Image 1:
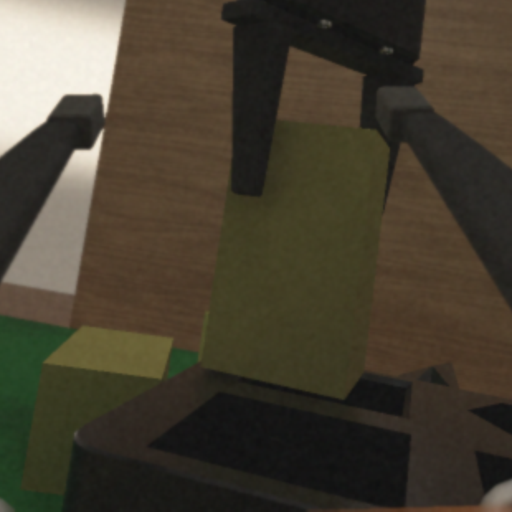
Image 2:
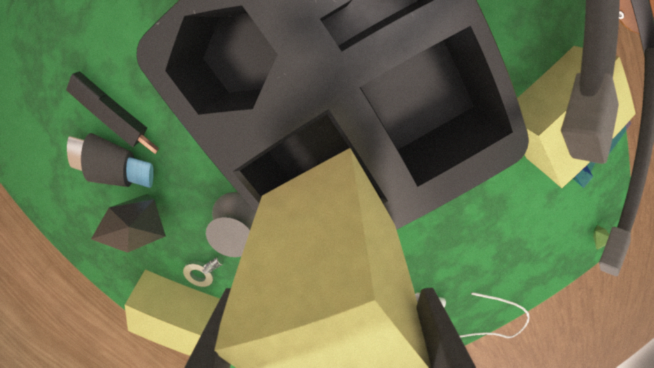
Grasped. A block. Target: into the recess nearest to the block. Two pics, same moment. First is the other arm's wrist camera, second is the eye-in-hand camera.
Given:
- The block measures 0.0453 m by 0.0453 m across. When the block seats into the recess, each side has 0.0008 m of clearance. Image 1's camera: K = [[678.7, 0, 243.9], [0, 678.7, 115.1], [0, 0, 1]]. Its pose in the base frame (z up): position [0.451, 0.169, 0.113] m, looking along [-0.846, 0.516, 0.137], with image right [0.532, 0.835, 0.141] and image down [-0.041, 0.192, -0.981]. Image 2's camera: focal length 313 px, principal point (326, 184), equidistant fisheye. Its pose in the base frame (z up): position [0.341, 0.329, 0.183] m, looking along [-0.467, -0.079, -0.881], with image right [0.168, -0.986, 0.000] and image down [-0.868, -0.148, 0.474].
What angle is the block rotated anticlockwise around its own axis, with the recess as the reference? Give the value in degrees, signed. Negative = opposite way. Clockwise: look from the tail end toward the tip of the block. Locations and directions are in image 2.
-2

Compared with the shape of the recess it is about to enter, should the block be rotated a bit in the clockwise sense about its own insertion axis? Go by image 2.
No

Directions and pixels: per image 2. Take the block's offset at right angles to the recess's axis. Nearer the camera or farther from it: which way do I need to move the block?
Nearer the camera.

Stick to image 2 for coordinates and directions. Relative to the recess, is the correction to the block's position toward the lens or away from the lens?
Toward the lens

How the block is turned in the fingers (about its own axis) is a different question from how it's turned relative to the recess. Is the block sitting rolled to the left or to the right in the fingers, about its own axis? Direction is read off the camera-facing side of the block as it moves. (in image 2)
Left

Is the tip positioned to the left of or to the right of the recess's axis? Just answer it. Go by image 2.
Right
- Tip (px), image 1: (287, 369)
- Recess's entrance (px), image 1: (331, 381)
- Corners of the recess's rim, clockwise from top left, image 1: (244, 381), (277, 355), (406, 382), (402, 415)
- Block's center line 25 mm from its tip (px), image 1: (297, 293)
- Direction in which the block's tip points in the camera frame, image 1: [-0.14, 0.98, -0.14]
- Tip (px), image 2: (330, 211)
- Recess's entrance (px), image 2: (311, 186)
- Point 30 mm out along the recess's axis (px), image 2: (307, 226)
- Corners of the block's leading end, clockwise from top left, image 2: (262, 195), (350, 148), (394, 224), (314, 261)
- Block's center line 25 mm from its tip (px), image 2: (330, 245)
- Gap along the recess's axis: 1.1 mm
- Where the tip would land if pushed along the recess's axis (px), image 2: (330, 209)
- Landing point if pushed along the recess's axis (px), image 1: (287, 372)
